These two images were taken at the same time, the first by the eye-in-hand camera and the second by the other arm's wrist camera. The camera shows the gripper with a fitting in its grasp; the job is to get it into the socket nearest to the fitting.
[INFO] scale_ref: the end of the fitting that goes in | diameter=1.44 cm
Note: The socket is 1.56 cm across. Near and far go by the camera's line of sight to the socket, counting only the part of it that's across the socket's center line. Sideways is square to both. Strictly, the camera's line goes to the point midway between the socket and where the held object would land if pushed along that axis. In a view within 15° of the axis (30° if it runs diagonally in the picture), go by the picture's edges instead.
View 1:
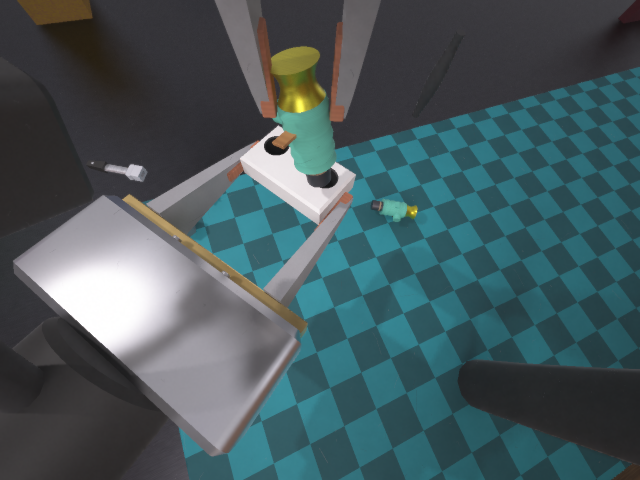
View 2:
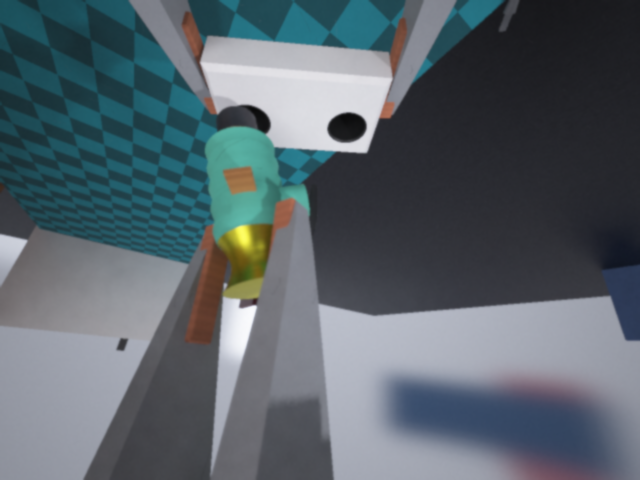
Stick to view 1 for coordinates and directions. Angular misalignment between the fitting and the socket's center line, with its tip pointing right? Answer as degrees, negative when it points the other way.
+12
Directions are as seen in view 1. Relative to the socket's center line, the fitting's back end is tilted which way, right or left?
left
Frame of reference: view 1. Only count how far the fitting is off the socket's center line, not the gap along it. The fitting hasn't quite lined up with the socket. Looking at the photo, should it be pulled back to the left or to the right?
It should be pulled back to the right.
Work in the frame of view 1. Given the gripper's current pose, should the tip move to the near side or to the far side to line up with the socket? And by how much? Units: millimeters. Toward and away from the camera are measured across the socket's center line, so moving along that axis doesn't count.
far side, 9.3 mm
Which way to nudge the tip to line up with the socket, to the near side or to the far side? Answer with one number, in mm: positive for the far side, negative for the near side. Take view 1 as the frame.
+9.3
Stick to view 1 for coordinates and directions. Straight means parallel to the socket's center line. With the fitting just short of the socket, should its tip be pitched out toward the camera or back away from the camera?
Back away from the camera
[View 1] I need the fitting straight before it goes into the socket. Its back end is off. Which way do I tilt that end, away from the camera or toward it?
Toward the camera.
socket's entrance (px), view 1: [325, 177]
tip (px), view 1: [319, 179]
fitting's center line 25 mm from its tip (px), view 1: [311, 144]
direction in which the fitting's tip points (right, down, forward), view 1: [0.16, 0.53, 0.84]
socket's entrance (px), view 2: [250, 121]
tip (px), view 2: [236, 121]
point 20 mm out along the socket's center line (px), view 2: [244, 159]
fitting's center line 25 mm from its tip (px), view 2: [244, 175]
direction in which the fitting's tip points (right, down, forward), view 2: [-0.23, -0.90, 0.37]
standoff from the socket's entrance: 10.3 mm
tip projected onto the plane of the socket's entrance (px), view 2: [239, 101]
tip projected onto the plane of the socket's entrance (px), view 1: [318, 189]
